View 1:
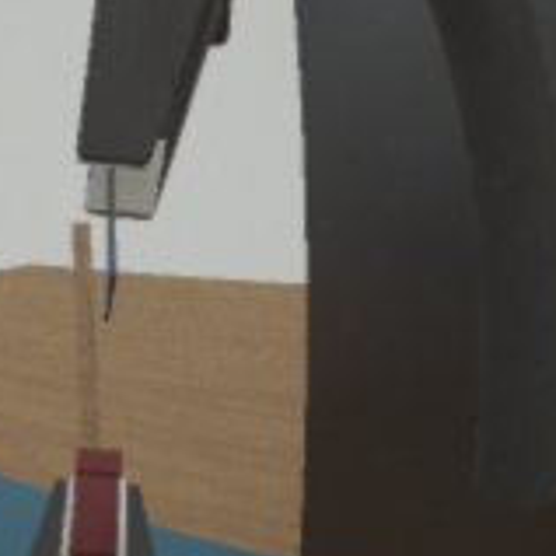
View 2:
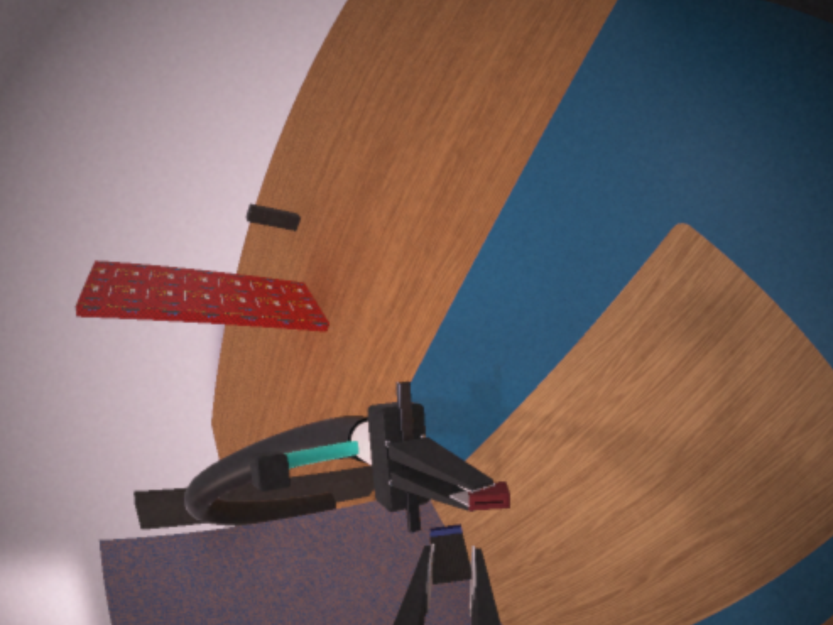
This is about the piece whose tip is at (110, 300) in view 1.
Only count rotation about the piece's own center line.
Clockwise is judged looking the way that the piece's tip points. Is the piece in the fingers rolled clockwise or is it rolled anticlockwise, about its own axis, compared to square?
anticlockwise

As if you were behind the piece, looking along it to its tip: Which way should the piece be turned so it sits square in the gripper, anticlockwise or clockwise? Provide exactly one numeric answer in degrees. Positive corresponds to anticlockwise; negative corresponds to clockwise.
-9.5

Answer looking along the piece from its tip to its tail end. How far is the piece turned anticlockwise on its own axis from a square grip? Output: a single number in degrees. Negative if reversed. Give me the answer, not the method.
-9.5

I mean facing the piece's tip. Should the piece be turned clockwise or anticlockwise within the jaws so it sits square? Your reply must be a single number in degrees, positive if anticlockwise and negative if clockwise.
9.5

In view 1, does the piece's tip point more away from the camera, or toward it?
toward
